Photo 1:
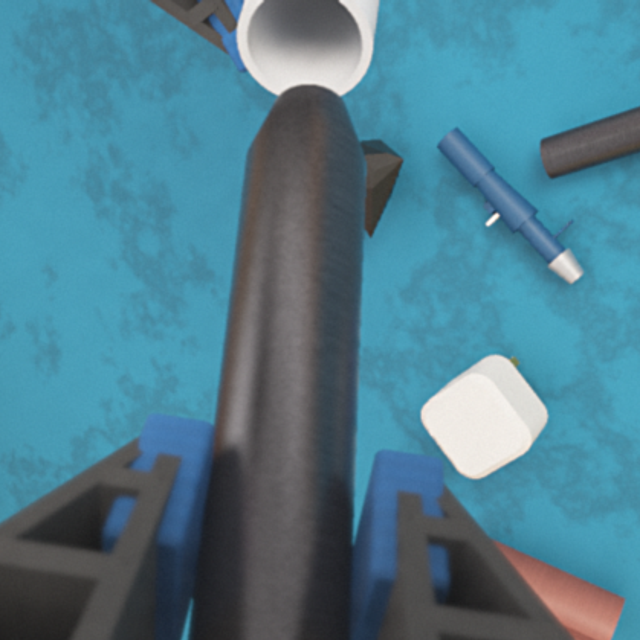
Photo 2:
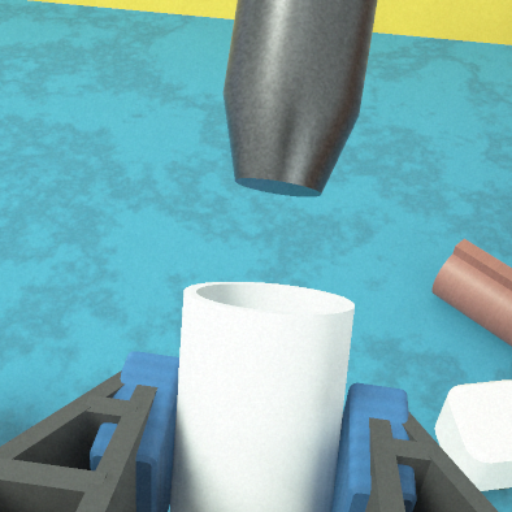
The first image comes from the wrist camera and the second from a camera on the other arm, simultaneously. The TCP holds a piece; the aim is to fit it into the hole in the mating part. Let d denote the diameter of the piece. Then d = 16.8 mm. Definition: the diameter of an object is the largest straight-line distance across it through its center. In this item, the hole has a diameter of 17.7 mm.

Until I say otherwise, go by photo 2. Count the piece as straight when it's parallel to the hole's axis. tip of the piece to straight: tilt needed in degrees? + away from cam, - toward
+10°
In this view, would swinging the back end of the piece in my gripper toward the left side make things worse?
No
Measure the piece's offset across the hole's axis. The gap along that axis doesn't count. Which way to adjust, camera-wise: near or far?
Near.
